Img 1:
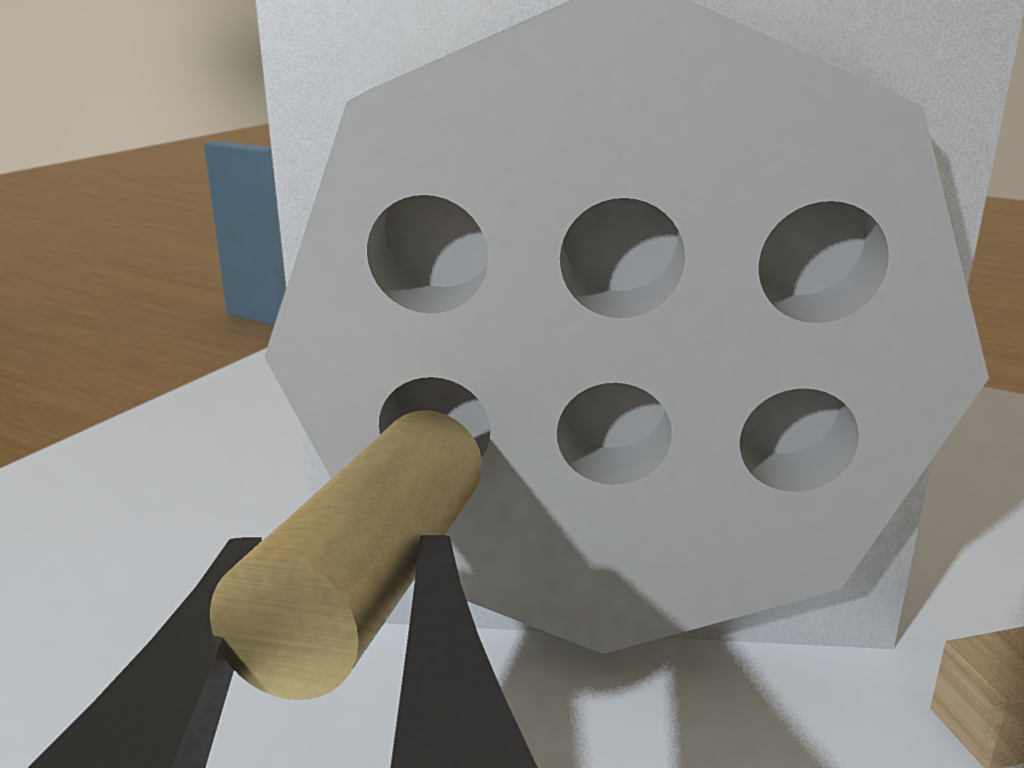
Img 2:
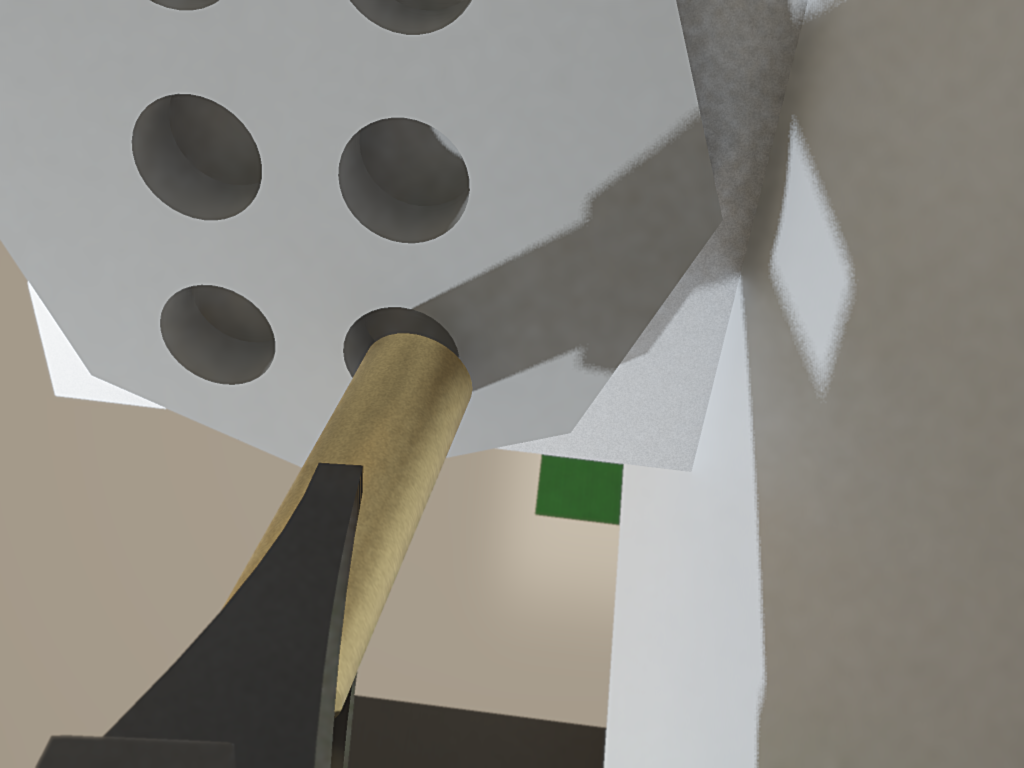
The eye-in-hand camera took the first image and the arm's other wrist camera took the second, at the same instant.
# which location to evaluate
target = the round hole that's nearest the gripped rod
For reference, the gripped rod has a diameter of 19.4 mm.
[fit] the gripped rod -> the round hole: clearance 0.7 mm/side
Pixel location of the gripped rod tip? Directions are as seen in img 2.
(418, 378)
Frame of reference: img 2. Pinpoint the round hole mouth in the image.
(401, 358)
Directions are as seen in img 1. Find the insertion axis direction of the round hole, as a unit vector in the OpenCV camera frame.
[0.08, -0.41, 0.91]
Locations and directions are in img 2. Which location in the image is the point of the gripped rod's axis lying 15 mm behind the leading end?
(388, 438)
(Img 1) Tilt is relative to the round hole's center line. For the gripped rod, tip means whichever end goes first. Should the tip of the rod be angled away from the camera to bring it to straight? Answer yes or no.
no
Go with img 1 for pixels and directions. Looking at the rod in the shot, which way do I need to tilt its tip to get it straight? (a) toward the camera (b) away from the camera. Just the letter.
a
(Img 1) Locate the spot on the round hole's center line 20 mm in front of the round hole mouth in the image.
(415, 483)
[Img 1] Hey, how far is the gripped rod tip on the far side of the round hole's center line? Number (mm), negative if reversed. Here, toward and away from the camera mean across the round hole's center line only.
3.8
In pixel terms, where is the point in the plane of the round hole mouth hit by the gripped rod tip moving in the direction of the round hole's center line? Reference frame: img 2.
(423, 361)
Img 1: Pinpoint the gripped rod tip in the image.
(430, 461)
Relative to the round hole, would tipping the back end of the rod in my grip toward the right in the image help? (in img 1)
Yes
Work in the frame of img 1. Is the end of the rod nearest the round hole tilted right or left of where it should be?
right
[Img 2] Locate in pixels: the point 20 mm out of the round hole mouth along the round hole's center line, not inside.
(377, 426)
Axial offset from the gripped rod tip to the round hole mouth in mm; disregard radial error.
5.4 mm
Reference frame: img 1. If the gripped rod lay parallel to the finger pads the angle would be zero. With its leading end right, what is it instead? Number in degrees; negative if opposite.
13
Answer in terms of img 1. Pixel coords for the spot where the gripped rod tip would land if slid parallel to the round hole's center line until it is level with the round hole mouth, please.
(434, 447)
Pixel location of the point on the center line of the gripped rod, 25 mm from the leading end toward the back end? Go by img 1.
(381, 516)
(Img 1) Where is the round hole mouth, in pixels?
(434, 428)
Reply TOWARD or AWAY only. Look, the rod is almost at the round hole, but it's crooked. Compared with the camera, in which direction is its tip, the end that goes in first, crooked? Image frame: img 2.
TOWARD
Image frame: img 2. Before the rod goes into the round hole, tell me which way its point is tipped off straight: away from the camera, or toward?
Toward
